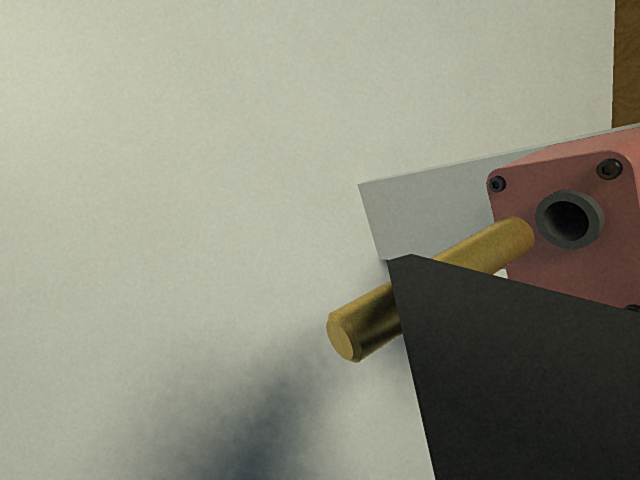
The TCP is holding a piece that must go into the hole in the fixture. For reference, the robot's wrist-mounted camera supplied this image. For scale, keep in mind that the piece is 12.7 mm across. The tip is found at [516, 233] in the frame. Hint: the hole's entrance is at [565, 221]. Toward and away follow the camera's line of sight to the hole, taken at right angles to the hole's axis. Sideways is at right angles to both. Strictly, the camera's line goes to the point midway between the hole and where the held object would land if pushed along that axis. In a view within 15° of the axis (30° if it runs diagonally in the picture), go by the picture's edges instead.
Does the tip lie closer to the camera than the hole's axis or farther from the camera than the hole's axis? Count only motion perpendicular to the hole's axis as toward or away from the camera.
Farther

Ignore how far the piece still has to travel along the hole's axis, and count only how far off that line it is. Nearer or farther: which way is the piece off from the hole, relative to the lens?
Farther

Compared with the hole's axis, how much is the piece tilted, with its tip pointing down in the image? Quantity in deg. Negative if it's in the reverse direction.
0

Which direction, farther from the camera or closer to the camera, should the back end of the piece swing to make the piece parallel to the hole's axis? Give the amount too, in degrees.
1° farther

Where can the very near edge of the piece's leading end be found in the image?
[528, 226]

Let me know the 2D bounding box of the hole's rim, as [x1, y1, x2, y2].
[543, 200, 588, 241]

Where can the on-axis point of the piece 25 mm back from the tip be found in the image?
[467, 263]

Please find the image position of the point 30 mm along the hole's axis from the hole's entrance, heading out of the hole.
[508, 256]

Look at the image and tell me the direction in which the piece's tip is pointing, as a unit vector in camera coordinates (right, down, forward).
[0.81, -0.34, 0.47]

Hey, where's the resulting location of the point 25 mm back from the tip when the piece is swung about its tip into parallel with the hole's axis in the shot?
[466, 263]

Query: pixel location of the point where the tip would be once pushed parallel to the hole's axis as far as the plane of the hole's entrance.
[539, 220]

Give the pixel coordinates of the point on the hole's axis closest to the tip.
[542, 235]
